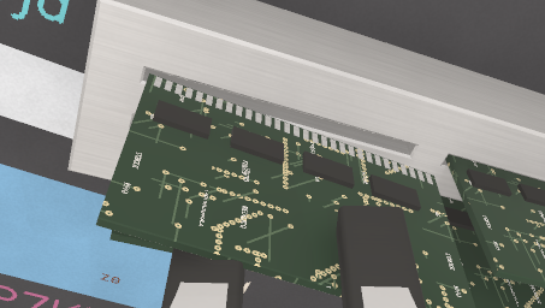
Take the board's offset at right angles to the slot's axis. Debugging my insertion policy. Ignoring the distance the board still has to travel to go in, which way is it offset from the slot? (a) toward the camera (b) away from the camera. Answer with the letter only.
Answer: a
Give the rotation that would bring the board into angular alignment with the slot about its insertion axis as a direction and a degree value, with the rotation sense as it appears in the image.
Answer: anticlockwise 3 deg
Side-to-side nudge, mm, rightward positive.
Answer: -2.2 mm
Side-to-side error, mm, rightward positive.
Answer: 2.2 mm
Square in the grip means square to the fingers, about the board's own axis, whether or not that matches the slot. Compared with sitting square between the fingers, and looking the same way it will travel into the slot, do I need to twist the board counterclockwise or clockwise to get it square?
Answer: counterclockwise
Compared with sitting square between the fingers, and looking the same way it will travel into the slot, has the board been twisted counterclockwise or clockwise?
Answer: clockwise
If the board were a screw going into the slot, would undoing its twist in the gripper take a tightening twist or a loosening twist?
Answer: It would take a loosening twist of 21 degrees.
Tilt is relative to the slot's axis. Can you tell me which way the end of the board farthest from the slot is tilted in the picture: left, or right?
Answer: Left
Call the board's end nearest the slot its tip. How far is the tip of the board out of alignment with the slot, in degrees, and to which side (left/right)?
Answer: 3 degrees, right
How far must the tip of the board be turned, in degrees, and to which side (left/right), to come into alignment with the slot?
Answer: 3 degrees, left
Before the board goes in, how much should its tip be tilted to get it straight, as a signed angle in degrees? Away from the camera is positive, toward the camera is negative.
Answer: -2°
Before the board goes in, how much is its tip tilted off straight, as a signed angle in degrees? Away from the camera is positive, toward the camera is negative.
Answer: +2°
